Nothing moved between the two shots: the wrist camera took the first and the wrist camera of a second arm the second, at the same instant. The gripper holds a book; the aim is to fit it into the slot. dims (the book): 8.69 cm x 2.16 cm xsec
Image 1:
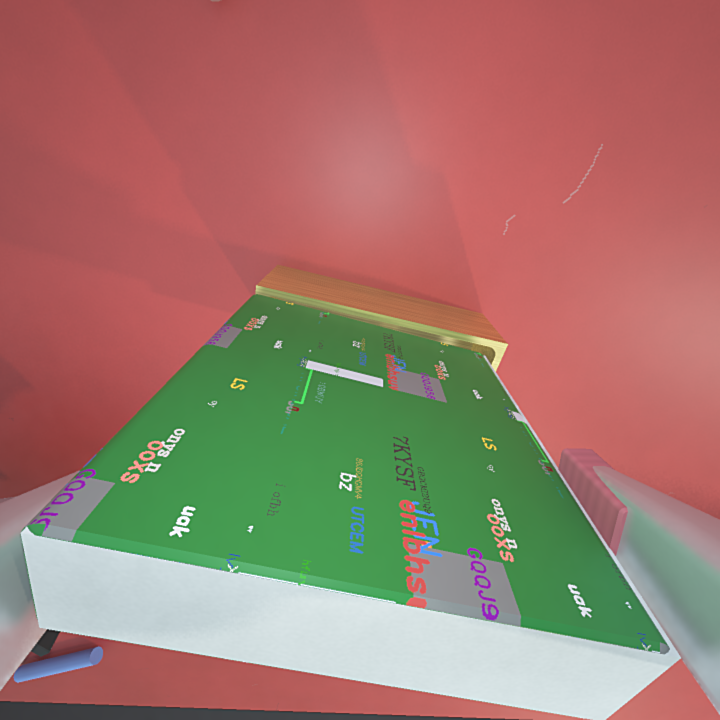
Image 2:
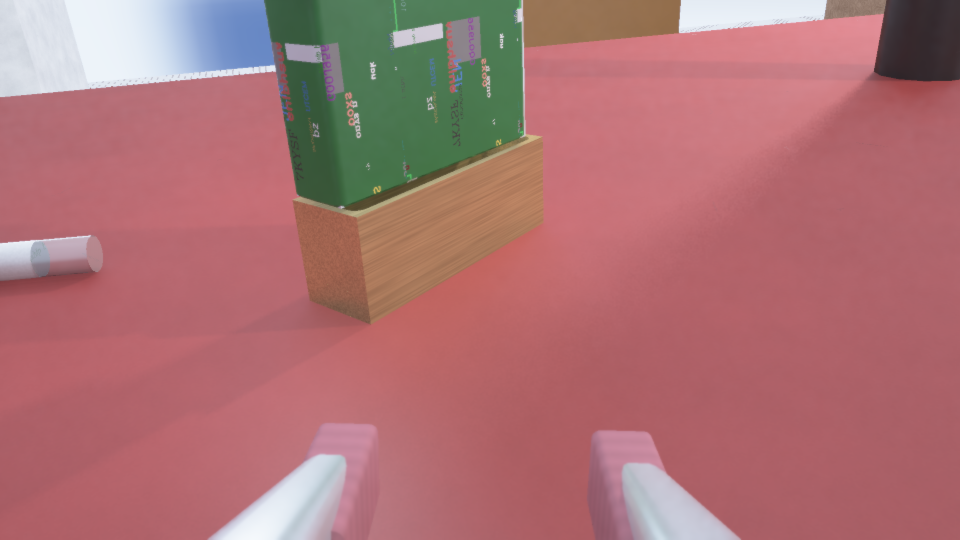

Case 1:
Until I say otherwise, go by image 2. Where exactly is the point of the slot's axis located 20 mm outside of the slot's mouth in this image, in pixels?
(425, 104)
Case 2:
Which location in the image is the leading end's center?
(421, 163)
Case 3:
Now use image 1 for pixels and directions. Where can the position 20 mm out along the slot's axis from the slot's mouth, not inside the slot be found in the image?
(377, 375)
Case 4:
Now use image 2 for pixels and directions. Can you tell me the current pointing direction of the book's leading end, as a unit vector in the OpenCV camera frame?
[0.05, 0.90, 0.44]
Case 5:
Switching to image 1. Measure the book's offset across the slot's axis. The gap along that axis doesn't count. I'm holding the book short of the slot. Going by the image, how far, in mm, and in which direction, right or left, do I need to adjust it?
4.4 mm, right
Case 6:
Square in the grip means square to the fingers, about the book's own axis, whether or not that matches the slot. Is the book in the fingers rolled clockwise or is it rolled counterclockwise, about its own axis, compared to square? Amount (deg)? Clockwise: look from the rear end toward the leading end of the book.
clockwise, 14.3 degrees
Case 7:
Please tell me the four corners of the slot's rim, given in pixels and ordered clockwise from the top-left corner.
(262, 294), (498, 348), (476, 398), (255, 350)
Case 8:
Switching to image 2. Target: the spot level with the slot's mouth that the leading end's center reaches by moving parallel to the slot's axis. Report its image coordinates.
(422, 168)
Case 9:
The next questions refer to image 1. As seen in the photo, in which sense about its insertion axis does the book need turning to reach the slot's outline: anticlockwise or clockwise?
anticlockwise
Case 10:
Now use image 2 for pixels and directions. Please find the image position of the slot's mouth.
(430, 164)
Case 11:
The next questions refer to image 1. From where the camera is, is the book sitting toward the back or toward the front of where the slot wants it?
front
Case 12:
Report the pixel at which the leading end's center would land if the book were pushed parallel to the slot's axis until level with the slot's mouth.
(364, 347)
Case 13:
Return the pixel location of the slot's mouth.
(376, 349)
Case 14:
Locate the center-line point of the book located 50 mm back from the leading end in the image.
(361, 434)
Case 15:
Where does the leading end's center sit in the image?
(364, 349)
